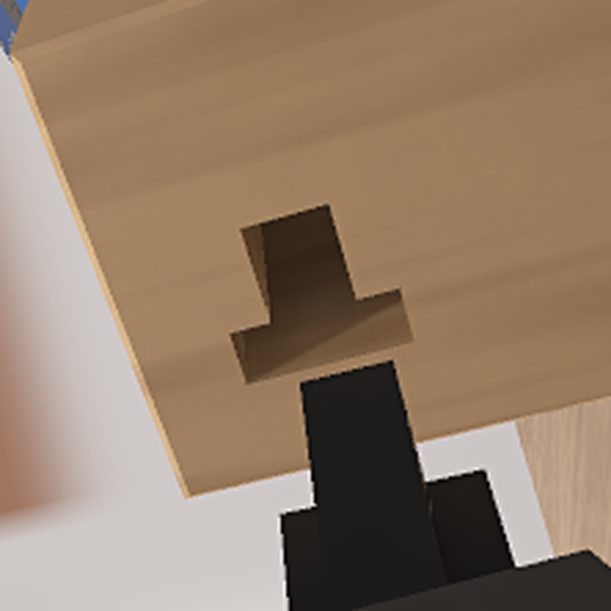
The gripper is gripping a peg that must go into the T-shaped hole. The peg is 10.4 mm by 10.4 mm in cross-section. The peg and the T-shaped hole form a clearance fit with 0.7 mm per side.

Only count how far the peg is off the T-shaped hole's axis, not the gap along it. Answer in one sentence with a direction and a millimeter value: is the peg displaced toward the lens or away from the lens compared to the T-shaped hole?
It is displaced 4 mm toward the lens.

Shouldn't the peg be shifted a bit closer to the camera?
No

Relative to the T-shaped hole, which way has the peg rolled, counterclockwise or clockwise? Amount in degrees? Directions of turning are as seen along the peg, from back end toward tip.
1 deg clockwise

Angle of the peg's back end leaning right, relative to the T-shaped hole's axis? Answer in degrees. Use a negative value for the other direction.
0

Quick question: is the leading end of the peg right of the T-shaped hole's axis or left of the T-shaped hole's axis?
right
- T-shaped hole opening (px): (307, 292)
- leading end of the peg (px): (370, 456)
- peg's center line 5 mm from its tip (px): (382, 519)
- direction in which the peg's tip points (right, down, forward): [0.08, -0.51, 0.85]
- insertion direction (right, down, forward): [0.08, -0.51, 0.85]
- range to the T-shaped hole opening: 9.1 cm

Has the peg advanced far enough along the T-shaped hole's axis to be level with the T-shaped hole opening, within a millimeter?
no
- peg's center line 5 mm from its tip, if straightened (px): (382, 519)
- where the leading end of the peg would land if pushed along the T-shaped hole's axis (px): (327, 232)
